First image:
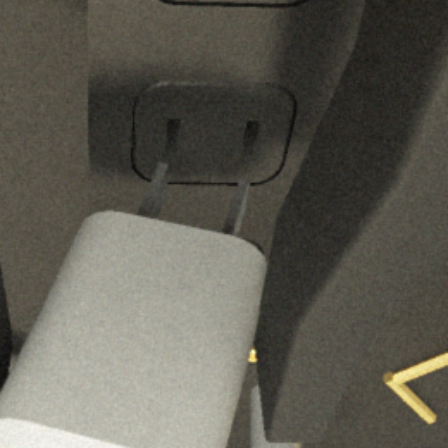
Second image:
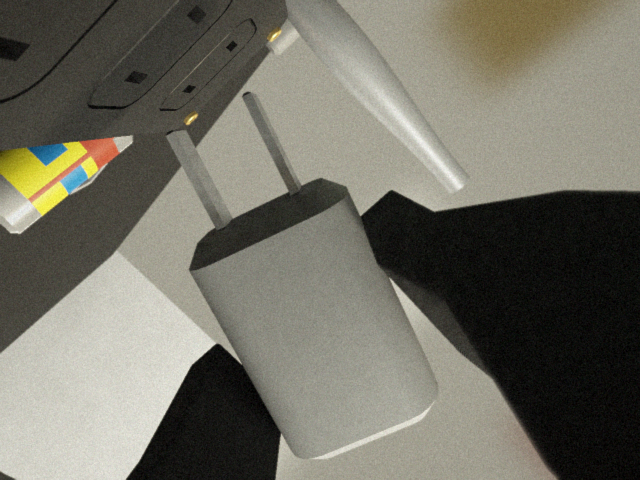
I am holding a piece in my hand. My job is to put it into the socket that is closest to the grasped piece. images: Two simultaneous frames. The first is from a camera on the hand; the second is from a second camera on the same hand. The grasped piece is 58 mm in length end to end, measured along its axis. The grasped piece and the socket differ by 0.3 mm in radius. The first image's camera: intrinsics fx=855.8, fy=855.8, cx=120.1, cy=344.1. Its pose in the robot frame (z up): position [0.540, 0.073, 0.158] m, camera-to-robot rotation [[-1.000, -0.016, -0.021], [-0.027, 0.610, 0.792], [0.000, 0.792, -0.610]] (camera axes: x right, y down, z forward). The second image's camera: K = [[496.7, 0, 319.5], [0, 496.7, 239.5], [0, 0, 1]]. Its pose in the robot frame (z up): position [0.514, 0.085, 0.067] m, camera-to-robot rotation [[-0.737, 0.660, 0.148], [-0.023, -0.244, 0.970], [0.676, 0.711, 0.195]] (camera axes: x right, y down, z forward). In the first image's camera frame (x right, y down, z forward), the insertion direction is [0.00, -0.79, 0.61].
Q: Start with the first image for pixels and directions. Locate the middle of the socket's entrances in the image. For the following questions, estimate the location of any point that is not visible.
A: (211, 136)
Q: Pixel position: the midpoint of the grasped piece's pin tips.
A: (203, 185)
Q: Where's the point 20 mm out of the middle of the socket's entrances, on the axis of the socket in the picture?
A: (220, 223)
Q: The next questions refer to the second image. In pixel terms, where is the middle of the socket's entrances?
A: (166, 46)
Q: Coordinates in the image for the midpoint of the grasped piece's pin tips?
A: (211, 112)
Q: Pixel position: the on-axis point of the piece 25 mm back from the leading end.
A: (285, 255)
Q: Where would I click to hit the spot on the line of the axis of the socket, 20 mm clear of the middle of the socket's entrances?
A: (262, 149)
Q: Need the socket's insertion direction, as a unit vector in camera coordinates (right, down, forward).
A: [-0.68, -0.71, -0.19]
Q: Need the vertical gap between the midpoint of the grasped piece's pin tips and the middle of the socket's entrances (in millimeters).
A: 11
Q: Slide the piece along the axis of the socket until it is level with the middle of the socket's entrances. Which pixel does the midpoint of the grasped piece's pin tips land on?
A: (159, 56)
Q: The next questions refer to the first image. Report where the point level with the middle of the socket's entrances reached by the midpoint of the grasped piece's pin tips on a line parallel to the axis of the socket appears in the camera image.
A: (199, 140)
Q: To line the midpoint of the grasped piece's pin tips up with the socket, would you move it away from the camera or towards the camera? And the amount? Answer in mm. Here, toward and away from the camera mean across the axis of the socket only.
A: 1 mm towards
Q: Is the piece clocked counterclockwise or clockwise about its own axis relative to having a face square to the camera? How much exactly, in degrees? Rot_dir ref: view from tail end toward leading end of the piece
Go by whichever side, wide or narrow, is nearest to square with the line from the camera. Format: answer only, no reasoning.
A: 11° counterclockwise
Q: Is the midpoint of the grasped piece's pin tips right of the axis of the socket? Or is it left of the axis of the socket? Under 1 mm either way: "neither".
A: left
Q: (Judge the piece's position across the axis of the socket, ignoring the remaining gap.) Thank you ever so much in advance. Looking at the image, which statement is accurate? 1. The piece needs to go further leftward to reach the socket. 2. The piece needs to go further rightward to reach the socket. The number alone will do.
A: 2
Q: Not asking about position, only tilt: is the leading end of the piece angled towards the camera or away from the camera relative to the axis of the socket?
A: away
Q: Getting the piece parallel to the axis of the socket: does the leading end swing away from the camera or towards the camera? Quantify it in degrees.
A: 4° towards
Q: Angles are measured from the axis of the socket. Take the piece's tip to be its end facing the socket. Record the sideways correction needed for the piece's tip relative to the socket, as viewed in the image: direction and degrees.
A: Left, 17°
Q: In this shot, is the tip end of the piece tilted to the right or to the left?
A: It's tilted to the right.
